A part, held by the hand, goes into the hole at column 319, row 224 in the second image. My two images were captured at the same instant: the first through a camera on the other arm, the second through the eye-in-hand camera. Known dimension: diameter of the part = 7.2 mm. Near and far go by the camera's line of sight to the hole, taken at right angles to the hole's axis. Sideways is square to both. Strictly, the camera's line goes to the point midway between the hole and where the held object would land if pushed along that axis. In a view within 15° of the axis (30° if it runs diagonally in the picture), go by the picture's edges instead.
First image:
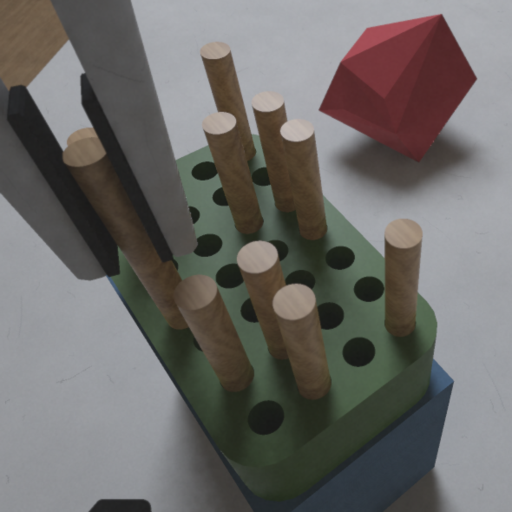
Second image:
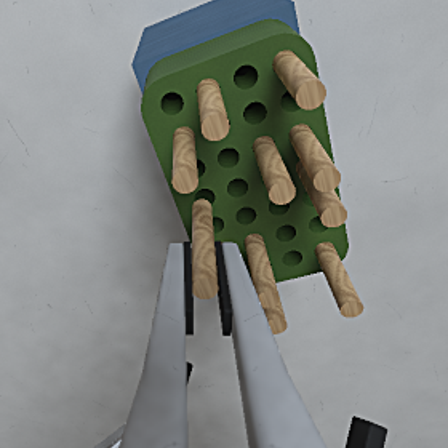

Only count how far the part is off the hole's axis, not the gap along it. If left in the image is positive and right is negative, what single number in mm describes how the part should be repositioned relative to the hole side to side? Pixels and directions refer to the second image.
-38.4 mm

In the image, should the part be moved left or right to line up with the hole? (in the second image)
Right

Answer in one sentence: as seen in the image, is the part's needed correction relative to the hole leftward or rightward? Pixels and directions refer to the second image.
Its needed correction is rightward.

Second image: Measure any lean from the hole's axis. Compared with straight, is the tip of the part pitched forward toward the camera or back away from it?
The tip is pitched back away from the camera.

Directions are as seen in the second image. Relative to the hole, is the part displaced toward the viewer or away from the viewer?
Toward the viewer

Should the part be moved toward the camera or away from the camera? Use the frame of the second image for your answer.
away from the camera

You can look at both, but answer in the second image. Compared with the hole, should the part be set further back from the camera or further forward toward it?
Further back
